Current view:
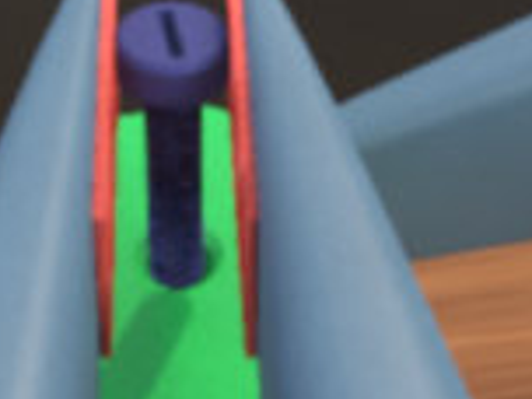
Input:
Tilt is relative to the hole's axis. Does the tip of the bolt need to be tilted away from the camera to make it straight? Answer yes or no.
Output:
yes

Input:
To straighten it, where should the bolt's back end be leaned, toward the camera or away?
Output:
It should be leaned toward the camera.

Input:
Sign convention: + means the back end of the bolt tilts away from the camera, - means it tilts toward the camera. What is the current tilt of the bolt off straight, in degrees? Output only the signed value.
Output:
+2

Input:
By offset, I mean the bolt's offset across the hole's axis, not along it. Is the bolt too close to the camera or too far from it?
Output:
Too close

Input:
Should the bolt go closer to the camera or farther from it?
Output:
Farther

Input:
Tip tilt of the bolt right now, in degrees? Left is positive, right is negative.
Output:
+5°

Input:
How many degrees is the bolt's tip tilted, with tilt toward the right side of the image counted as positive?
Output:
-5°

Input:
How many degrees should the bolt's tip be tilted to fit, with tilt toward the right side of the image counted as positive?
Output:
5°
